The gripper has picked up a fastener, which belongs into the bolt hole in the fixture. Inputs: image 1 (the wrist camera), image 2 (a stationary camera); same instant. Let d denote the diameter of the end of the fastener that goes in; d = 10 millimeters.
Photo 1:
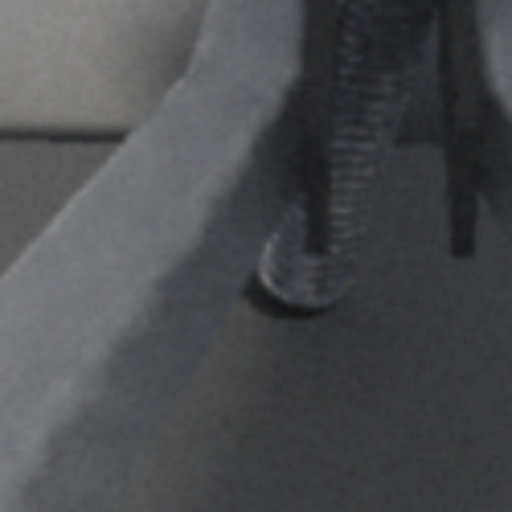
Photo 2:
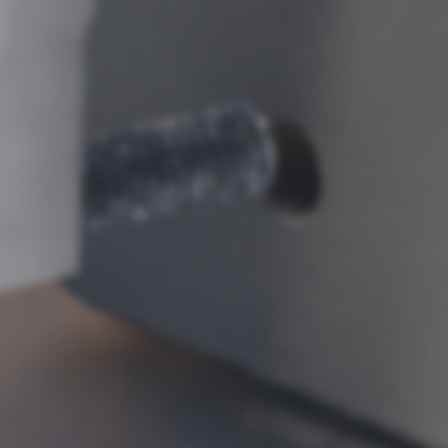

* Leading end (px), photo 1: (301, 279)
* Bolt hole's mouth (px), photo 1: (293, 281)
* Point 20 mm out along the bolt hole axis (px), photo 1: (291, 139)
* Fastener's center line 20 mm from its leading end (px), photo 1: (349, 128)
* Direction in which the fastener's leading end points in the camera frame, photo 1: [-0.26, 0.86, 0.44]
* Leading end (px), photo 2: (255, 146)
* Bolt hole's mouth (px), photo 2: (285, 171)
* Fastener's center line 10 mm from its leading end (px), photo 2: (169, 164)
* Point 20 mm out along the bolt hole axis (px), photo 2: (137, 204)
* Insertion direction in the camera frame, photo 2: [0.63, -0.19, 0.75]
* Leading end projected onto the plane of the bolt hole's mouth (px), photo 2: (279, 141)
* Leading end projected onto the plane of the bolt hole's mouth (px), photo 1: (302, 301)
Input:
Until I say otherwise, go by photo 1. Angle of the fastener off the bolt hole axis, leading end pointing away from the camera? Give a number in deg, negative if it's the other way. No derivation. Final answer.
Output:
-5
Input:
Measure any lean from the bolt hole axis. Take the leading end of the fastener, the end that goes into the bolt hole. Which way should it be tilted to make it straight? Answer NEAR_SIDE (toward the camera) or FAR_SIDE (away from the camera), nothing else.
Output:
FAR_SIDE
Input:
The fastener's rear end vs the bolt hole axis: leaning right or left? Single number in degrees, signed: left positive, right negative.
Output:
-15
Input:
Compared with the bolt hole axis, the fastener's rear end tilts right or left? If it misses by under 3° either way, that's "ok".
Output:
Right
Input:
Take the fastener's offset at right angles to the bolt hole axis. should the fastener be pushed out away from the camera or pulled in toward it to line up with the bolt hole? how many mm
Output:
pushed out away from the camera, 3.3 mm
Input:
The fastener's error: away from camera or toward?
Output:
Toward the camera.
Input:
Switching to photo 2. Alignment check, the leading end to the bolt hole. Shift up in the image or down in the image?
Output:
Down
